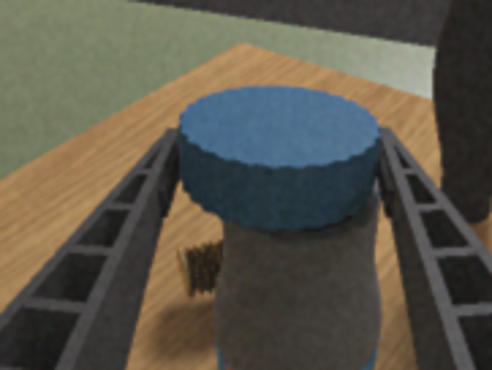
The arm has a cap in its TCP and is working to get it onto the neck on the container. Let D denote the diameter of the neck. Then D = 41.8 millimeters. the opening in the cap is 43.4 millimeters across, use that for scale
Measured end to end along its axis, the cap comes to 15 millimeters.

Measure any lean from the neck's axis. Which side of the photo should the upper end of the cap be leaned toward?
The left.

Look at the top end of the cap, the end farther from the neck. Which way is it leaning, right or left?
Right

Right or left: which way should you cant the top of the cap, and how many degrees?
Left, 3 degrees

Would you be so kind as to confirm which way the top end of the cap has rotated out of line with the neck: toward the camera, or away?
Away

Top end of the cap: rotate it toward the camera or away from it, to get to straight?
Toward

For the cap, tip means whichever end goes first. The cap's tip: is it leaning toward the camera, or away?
toward

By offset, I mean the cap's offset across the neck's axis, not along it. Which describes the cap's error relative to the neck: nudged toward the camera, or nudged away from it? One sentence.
It's nudged toward the camera.

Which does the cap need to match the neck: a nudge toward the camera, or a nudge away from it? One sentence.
It needs a nudge away from the camera.

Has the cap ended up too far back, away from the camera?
No

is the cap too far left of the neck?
yes

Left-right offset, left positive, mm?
6 mm
